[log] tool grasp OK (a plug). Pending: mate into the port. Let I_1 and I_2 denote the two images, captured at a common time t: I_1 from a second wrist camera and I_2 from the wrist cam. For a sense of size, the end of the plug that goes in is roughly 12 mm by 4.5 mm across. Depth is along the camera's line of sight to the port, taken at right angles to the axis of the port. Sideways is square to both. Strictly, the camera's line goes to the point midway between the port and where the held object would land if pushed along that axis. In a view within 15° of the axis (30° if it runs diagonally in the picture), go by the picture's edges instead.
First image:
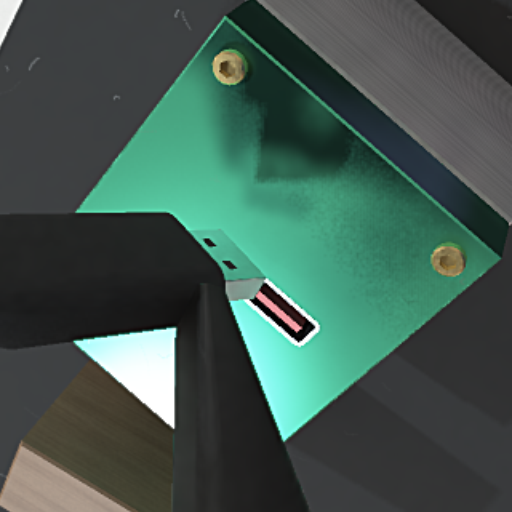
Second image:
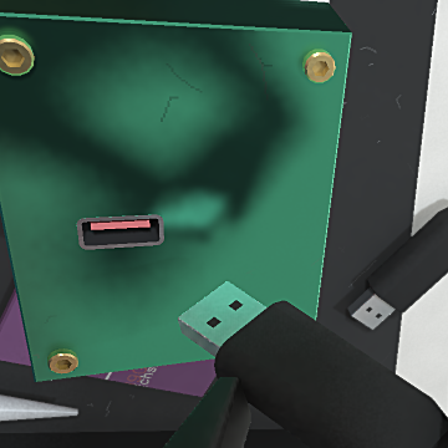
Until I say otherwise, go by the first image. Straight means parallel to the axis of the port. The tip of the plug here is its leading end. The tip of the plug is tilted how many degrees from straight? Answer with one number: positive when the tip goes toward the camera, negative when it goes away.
-6.1°
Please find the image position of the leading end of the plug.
[237, 263]
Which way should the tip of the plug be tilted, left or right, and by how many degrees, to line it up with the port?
Left, 30.2 degrees
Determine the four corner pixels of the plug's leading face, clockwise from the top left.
[221, 228], [267, 277], [254, 299], [208, 250]
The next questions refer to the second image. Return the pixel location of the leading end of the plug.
[204, 306]
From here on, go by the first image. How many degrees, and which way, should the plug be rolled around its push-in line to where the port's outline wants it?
12.5° clockwise.
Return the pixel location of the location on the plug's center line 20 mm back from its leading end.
[144, 270]
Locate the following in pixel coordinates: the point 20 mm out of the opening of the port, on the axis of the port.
[242, 374]
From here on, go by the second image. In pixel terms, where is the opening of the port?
[121, 232]
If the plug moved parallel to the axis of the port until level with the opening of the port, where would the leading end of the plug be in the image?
[191, 268]
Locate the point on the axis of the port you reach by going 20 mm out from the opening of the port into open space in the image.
[140, 302]
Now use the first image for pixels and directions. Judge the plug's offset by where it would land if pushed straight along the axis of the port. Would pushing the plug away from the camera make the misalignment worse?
No
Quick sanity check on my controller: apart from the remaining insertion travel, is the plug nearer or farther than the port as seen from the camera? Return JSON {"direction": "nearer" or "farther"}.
{"direction": "nearer"}
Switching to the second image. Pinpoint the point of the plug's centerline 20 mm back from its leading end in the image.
[285, 362]
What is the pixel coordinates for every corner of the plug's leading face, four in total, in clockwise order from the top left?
[176, 317], [227, 279], [230, 296], [181, 333]
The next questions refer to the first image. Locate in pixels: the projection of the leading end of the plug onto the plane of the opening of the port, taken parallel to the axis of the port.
[260, 232]
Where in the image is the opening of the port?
[280, 311]
